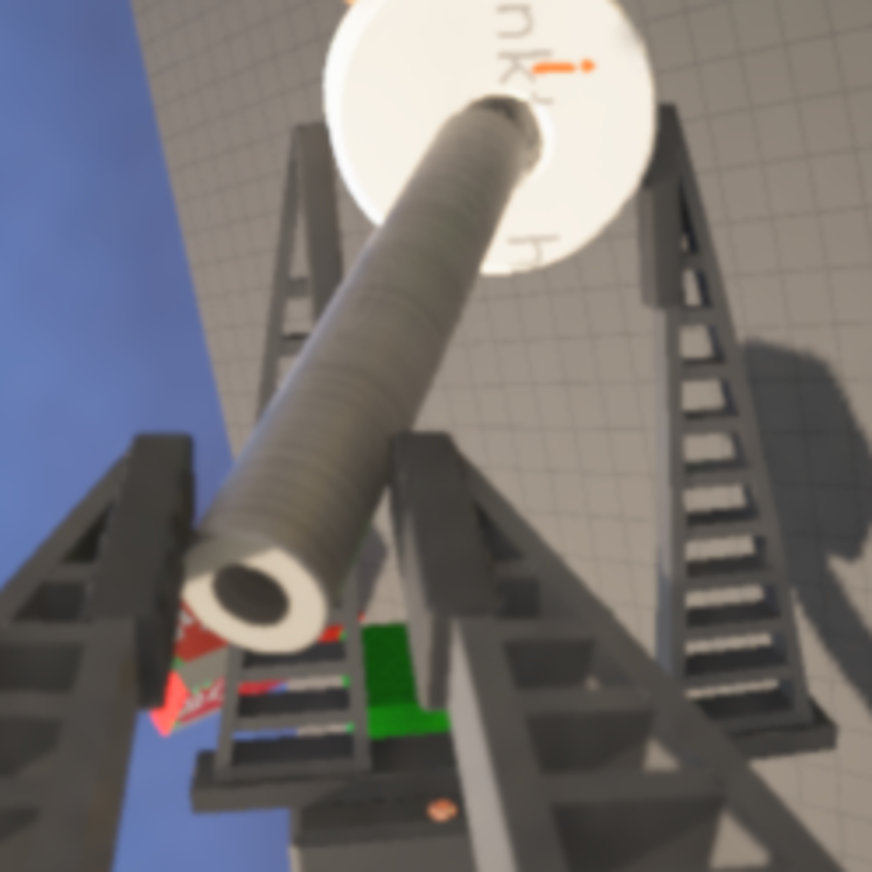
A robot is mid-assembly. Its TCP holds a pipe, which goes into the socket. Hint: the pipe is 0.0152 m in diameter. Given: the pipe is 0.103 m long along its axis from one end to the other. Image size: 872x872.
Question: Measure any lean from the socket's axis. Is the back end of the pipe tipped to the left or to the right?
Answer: left
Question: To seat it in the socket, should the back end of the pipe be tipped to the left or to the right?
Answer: right
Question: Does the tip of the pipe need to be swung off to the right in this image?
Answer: No.
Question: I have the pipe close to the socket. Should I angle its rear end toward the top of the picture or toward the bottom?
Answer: Top
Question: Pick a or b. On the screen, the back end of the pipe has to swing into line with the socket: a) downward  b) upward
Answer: b
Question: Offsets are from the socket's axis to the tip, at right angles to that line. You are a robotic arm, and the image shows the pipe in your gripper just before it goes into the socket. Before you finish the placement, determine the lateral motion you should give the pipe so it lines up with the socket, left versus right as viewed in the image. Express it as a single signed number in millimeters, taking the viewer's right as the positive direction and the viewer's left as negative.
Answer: +5 mm
